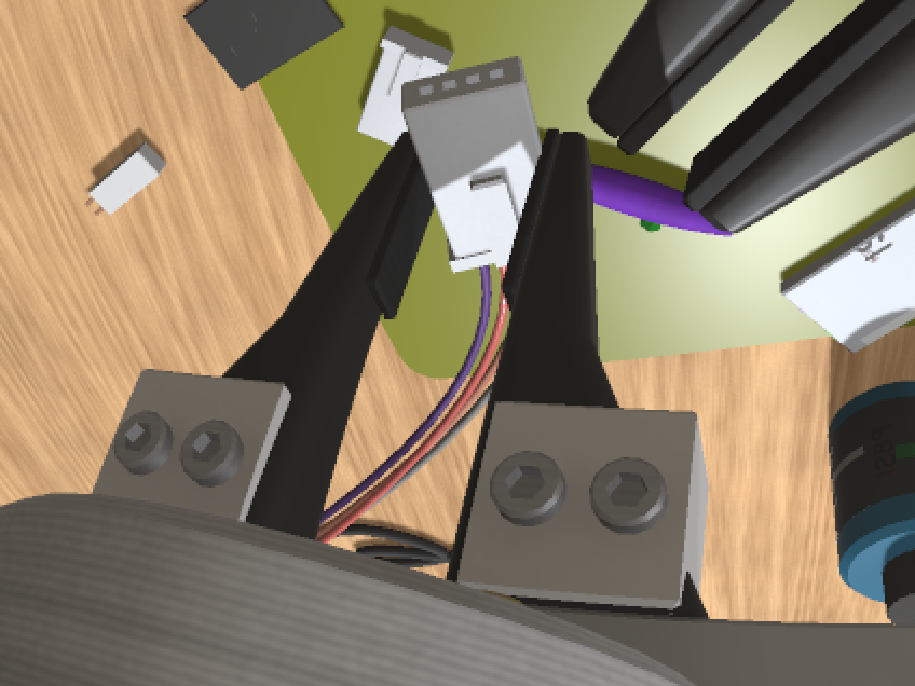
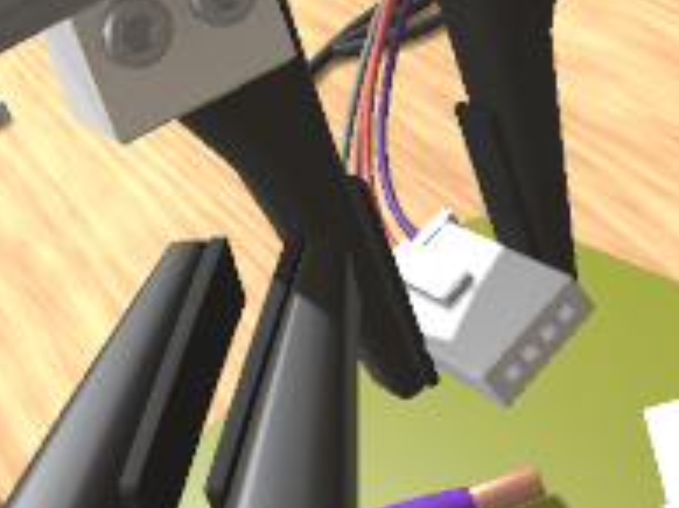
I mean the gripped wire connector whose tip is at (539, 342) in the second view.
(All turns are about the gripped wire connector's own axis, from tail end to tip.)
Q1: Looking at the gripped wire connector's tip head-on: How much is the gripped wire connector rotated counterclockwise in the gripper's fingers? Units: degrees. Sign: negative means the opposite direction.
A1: 20

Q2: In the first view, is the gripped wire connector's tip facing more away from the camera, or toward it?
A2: toward

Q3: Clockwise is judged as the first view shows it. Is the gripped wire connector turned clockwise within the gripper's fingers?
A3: no

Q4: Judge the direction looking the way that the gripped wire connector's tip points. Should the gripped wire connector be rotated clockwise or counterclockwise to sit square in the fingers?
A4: counterclockwise

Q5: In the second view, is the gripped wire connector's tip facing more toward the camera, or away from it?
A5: toward

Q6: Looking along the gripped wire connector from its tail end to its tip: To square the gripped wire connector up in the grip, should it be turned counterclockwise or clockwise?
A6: counterclockwise
